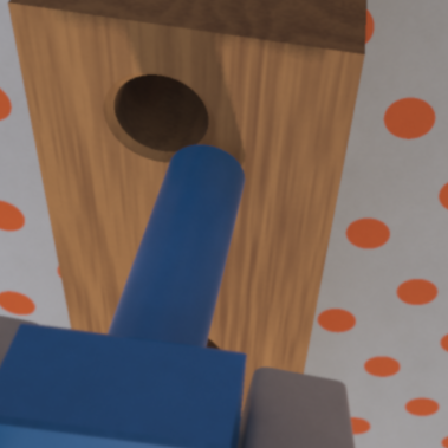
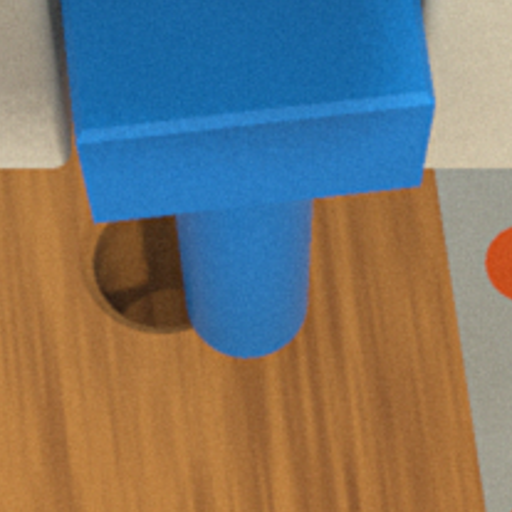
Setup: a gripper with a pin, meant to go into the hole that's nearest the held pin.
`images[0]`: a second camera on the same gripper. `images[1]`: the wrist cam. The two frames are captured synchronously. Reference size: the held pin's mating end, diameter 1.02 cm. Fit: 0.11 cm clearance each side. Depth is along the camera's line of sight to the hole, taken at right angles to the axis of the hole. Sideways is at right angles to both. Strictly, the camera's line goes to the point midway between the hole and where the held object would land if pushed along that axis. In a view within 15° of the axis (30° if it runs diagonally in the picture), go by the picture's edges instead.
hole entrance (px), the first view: [159, 119]
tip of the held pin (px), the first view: [206, 175]
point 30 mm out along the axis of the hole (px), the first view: [89, 302]
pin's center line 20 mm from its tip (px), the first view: [172, 291]
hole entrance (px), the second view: [162, 256]
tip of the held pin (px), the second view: [247, 301]
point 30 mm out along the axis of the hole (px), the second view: [136, 42]
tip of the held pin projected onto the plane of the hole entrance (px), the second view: [247, 314]
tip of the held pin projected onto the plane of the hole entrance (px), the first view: [210, 163]

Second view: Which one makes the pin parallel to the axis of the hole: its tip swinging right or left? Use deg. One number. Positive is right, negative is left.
-1

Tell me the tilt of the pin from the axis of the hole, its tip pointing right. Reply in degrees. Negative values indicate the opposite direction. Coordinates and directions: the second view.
1

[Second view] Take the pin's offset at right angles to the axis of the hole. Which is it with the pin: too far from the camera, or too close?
Too close to the camera, 5.8 mm.
